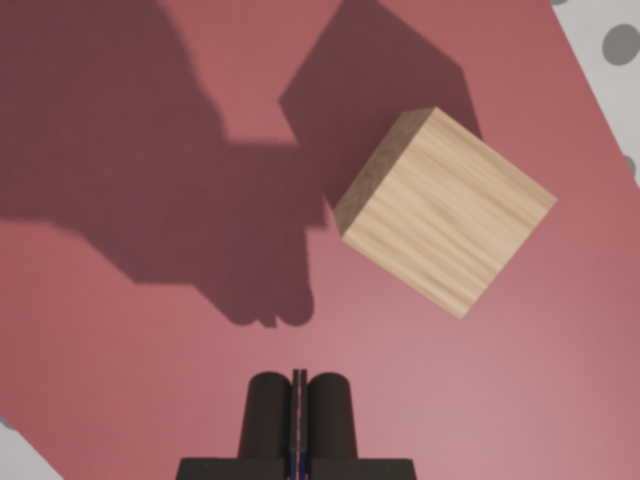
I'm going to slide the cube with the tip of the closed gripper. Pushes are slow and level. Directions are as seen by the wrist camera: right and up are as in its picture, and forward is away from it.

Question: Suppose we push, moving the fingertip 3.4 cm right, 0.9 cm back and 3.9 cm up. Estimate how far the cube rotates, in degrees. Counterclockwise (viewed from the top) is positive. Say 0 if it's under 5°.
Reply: 28

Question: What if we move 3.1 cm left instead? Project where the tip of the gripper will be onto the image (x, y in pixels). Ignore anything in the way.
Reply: (192, 387)

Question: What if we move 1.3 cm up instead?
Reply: (299, 344)
